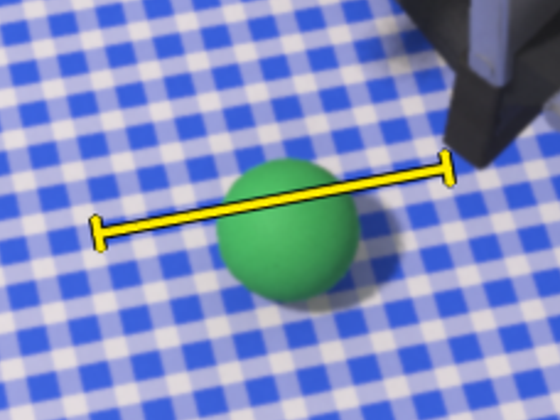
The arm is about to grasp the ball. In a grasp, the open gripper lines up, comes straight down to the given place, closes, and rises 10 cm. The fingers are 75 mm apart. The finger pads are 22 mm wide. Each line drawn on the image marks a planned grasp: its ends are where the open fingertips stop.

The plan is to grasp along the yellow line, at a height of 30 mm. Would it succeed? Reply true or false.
false
